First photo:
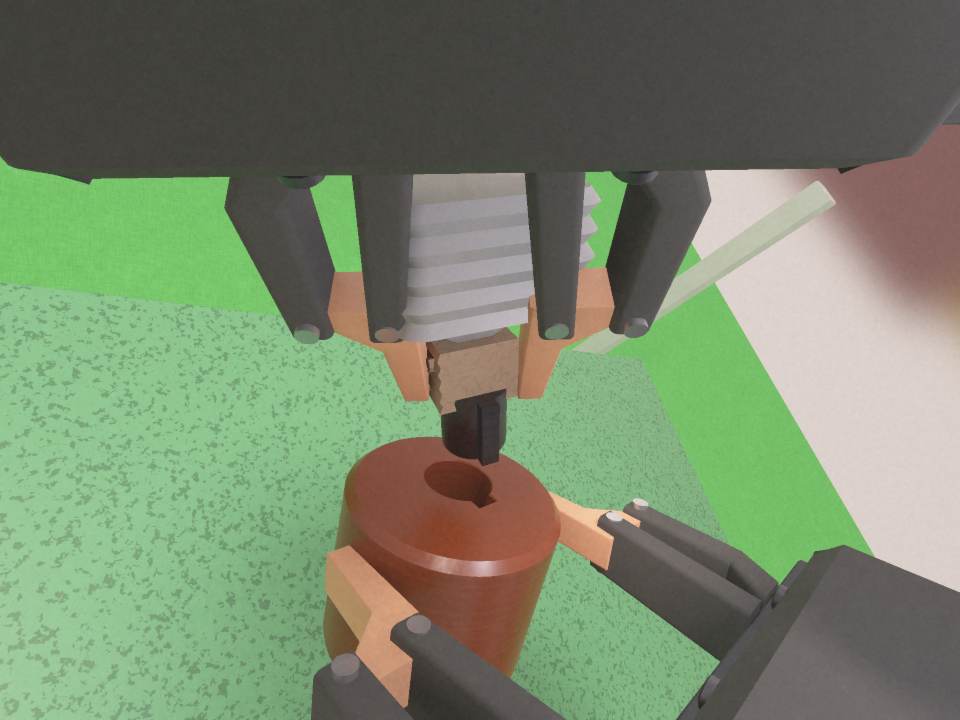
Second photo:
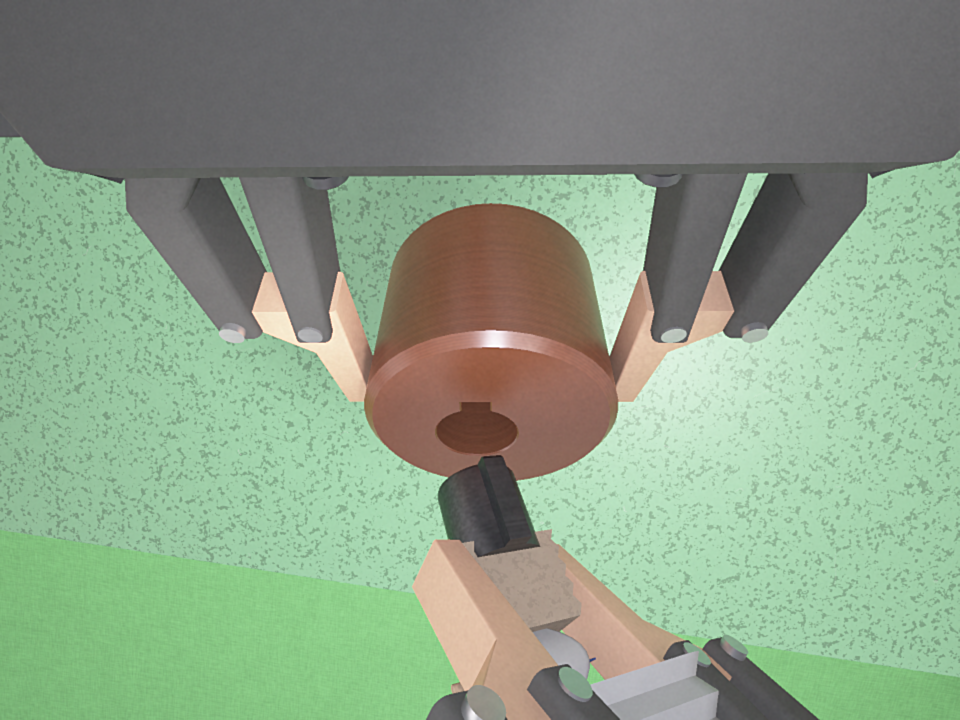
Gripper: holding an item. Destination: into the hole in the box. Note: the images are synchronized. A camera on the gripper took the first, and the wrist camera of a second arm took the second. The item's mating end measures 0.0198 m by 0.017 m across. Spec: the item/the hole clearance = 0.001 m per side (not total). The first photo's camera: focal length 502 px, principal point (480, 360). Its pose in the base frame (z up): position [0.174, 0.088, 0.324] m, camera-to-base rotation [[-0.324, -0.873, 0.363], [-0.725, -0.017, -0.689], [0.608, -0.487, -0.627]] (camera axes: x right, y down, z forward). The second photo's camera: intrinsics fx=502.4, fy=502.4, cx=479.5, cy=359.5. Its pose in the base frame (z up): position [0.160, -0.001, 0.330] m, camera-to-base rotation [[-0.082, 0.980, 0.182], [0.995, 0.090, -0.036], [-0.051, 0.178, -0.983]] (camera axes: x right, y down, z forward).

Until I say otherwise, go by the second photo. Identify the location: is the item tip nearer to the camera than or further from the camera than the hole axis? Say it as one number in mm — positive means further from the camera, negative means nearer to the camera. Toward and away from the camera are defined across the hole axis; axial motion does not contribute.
-2
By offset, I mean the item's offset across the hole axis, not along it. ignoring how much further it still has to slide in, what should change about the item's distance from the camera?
make it farther
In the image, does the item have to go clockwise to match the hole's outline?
No.
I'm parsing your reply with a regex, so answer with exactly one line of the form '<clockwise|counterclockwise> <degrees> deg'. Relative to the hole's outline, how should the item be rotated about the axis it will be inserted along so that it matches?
counterclockwise 20 deg
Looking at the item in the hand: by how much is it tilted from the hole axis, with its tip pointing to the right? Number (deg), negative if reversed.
-17
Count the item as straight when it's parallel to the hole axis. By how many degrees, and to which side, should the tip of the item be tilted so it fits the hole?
17° to the right
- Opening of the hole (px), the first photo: (458, 478)
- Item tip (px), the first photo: (474, 438)
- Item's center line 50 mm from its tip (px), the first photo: (470, 256)
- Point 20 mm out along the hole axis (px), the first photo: (474, 414)
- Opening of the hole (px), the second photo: (476, 434)
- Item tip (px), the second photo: (475, 483)
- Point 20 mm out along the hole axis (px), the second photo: (475, 515)
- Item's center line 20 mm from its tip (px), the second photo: (504, 576)
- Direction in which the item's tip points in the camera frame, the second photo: [-0.28, -0.73, 0.63]
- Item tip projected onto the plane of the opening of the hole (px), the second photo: (476, 429)
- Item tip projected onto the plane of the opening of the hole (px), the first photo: (463, 482)
